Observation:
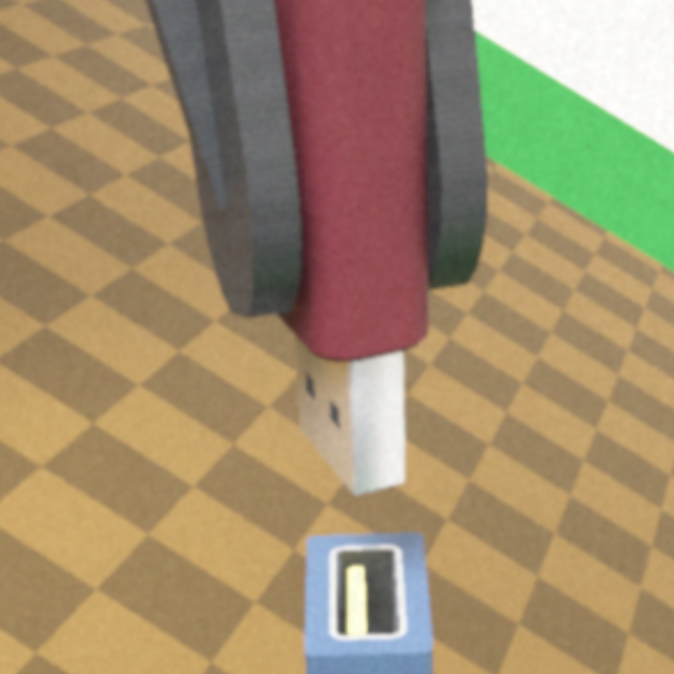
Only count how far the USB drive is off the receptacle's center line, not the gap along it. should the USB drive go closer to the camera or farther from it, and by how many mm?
closer to the camera, 2.0 mm
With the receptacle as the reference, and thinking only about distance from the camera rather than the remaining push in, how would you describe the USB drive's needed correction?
Closer to the camera
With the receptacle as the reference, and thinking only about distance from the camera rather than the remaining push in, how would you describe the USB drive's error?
Further from the camera than the target
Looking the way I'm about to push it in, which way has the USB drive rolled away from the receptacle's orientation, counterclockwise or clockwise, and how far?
Counterclockwise, 22°.
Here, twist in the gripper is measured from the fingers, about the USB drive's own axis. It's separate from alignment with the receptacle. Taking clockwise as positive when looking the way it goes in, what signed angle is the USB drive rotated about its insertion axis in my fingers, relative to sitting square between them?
-6°
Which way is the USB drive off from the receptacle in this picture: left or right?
left
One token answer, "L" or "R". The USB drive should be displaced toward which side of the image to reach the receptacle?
R
